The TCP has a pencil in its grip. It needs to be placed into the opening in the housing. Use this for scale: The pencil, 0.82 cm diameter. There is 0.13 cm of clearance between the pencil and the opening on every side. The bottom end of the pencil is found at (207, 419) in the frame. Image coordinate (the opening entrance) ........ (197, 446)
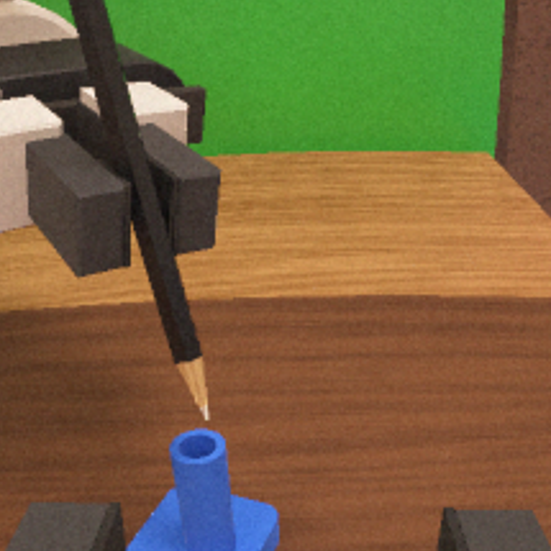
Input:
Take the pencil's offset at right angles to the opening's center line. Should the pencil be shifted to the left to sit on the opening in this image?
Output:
Yes

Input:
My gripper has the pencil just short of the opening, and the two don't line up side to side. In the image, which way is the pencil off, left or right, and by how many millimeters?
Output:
Right, 4 mm

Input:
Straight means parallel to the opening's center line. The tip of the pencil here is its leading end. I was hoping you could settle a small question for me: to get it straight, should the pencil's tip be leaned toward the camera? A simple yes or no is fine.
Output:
No

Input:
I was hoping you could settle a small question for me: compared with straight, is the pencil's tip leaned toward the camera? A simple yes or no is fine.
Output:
Yes

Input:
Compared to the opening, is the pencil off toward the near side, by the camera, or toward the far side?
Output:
Toward the near side, 8 mm.

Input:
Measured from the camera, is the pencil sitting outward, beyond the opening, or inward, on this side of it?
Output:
Inward

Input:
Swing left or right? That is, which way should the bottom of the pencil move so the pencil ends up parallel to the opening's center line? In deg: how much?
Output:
left, 9°

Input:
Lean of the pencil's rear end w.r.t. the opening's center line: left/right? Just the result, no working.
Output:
left
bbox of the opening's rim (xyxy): [178, 434, 216, 458]
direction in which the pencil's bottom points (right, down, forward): [0.20, 0.81, 0.55]
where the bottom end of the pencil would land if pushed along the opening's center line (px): (212, 461)
